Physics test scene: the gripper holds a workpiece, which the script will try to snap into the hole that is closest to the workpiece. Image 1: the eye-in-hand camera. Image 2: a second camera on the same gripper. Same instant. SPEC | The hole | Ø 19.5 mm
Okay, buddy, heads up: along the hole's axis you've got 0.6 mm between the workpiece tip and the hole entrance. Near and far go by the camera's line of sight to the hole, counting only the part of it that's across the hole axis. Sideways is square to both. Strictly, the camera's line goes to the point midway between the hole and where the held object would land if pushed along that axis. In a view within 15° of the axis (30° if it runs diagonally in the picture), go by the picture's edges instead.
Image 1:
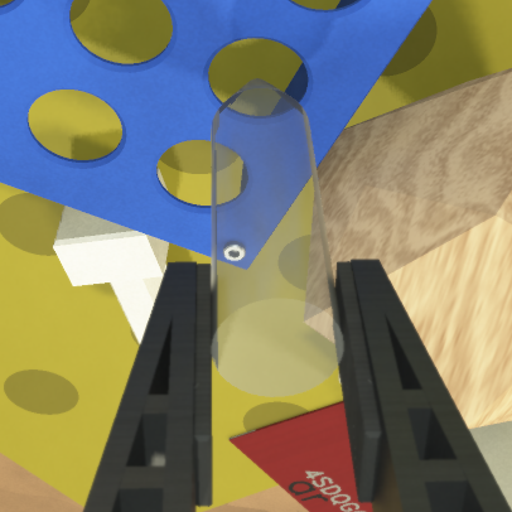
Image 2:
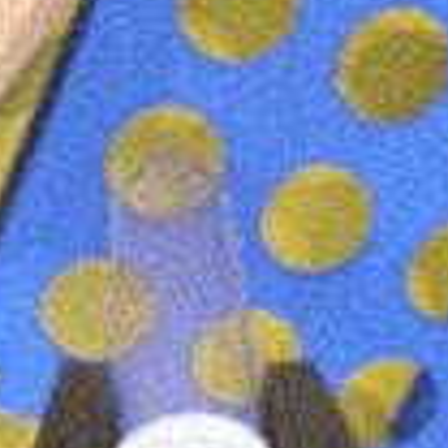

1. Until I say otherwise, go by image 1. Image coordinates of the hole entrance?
(257, 82)
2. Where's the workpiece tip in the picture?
(257, 88)
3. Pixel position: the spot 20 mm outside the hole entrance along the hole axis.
(250, 149)
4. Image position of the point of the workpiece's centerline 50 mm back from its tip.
(269, 244)
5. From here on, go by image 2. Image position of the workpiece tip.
(167, 159)
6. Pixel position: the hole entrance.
(166, 164)
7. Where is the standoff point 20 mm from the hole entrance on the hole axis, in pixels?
(185, 211)
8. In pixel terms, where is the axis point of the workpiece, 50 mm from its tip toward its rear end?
(182, 349)
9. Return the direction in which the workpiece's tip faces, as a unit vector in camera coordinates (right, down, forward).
[-0.04, -0.55, 0.83]
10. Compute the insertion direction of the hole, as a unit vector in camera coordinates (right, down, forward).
[-0.14, -0.41, 0.90]
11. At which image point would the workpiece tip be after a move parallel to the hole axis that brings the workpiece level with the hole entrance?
(167, 158)
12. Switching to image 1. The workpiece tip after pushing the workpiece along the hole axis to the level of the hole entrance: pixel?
(257, 86)
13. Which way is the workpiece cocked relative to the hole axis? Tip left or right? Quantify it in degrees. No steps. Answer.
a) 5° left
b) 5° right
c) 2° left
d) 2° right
a
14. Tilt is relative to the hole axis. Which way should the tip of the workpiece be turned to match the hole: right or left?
Right
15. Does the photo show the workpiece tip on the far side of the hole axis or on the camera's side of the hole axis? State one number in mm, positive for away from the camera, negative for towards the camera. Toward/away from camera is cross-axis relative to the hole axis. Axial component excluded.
1.1
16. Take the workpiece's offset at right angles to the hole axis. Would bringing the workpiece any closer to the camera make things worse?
No
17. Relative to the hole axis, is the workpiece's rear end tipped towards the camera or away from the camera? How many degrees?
towards, 9°
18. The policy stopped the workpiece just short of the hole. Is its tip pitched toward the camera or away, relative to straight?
Its tip is pitched away from the camera.
